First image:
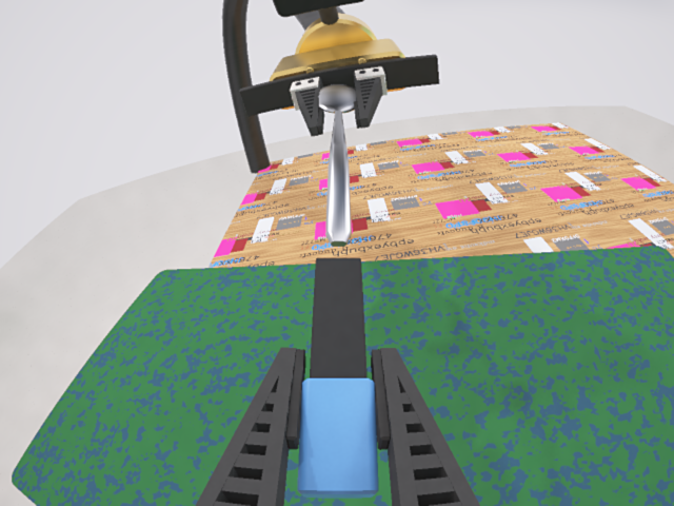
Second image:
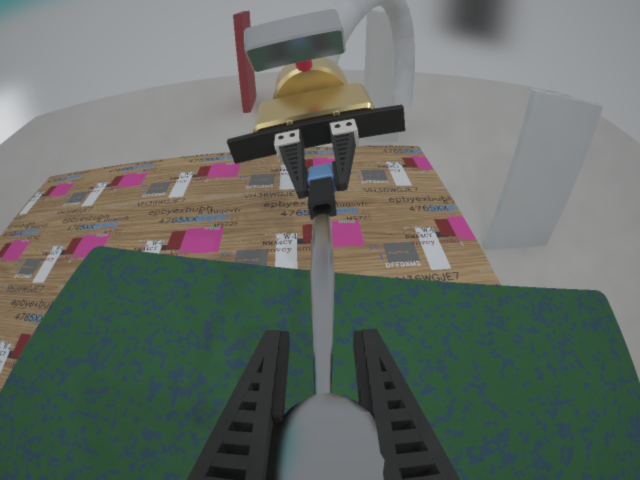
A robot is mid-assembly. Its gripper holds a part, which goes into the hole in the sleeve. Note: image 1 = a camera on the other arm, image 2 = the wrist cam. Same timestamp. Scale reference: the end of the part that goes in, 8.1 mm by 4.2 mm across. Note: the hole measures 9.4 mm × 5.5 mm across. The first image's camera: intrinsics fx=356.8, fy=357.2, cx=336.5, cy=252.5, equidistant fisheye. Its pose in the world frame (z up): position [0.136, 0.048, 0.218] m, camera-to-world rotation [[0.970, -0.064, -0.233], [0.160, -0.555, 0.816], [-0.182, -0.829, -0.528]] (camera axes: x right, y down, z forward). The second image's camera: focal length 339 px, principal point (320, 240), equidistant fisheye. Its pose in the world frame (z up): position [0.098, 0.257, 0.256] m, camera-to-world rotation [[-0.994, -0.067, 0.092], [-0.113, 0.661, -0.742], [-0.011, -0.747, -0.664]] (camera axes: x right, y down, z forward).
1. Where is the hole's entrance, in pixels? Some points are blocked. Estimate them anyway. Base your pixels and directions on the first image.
(338, 268)

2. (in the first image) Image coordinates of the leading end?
(338, 244)

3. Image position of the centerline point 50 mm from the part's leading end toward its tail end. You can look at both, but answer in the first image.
(338, 157)

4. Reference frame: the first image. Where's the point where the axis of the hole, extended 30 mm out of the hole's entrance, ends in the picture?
(338, 202)

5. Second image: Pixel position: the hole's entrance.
(322, 209)

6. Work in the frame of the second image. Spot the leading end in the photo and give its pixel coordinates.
(321, 216)

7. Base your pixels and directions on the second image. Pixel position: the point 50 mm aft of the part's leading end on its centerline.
(322, 279)

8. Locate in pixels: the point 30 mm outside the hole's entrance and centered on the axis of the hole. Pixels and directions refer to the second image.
(322, 238)

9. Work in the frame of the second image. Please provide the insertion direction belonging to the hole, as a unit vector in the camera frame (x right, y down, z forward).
[0.00, -0.46, 0.89]

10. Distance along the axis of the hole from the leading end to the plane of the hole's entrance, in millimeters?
9.2 mm

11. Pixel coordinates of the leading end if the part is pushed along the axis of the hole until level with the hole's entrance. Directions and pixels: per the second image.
(321, 208)

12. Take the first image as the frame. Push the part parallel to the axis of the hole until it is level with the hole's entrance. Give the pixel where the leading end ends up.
(338, 266)

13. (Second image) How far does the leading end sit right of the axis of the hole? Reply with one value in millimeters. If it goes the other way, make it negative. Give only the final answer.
-0.1

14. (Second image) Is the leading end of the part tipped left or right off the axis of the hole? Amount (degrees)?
0.0 degrees

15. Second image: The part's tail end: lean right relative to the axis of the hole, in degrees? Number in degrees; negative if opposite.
0.0

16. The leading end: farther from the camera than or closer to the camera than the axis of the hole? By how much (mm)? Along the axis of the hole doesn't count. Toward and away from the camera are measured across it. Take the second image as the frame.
closer, 0.5 mm

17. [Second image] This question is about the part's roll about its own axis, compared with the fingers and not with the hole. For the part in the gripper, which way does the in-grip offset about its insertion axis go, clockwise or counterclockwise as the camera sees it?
counterclockwise

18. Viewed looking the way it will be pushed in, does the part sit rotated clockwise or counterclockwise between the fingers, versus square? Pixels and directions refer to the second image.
counterclockwise
